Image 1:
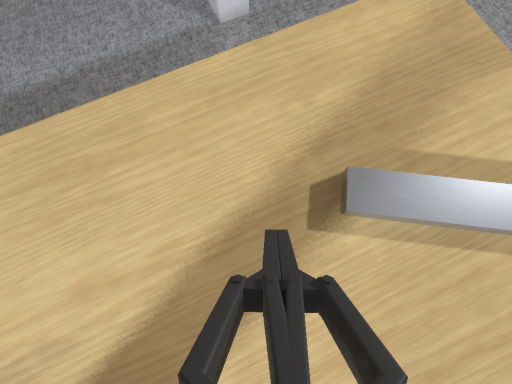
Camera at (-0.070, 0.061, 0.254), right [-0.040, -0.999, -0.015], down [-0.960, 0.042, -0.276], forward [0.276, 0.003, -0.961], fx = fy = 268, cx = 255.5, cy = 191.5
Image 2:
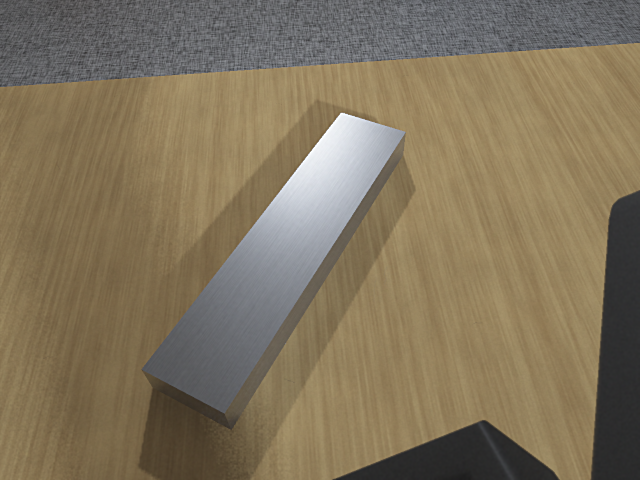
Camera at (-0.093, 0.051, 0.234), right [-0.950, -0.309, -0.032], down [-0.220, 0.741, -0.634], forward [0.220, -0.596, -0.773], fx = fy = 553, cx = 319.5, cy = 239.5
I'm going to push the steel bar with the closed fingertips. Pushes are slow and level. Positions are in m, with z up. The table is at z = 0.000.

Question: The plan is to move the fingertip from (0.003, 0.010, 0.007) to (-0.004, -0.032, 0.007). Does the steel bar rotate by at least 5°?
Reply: No.
